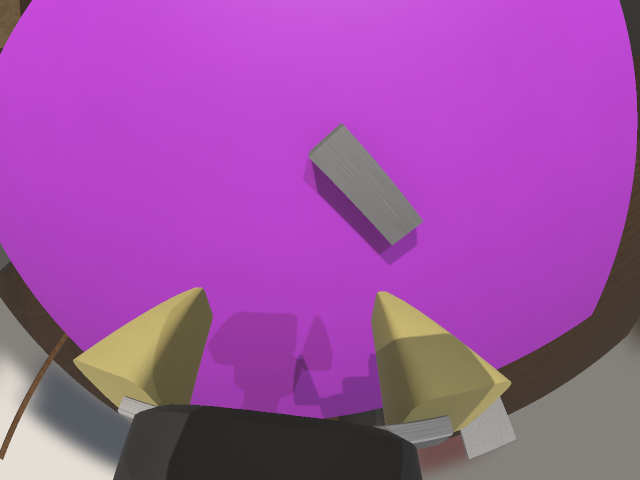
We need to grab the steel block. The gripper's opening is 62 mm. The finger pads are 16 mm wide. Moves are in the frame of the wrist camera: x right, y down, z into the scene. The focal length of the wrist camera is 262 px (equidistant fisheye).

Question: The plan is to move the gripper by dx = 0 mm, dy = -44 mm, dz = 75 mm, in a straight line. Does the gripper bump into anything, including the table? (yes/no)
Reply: yes
